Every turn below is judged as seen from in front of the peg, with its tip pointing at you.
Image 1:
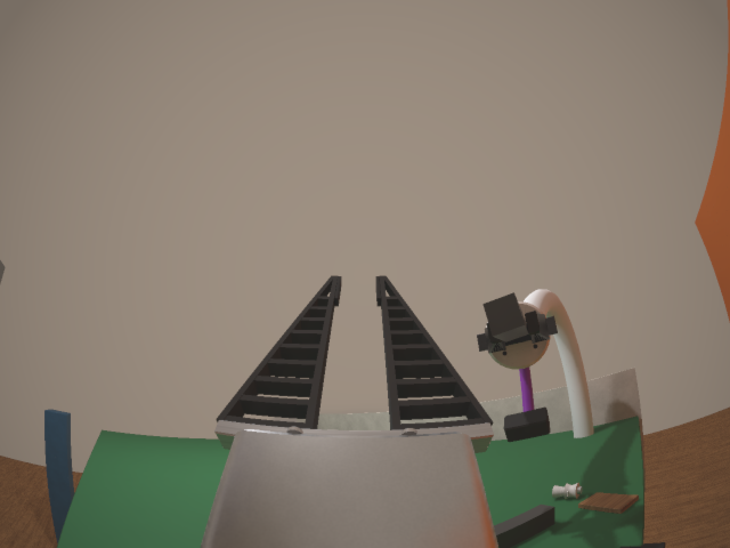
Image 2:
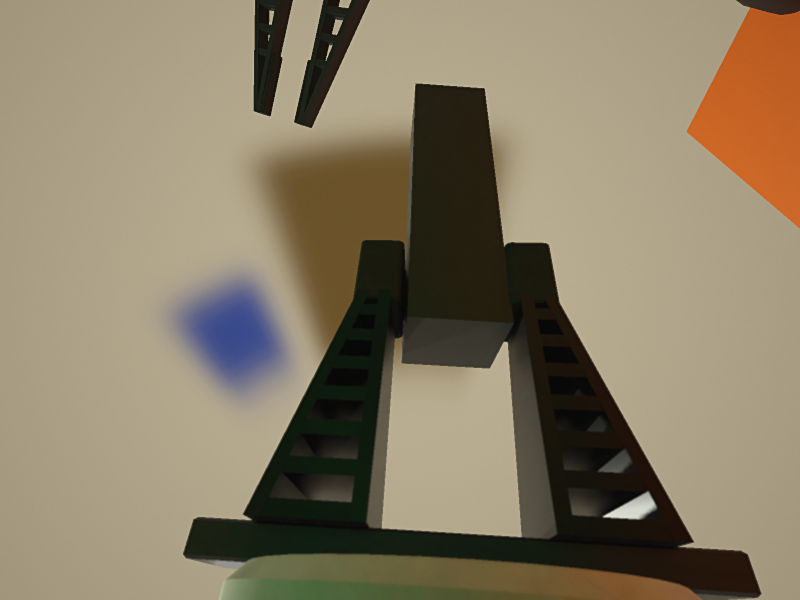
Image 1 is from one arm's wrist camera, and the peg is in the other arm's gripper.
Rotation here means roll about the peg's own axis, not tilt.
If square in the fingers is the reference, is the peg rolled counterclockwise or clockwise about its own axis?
counterclockwise
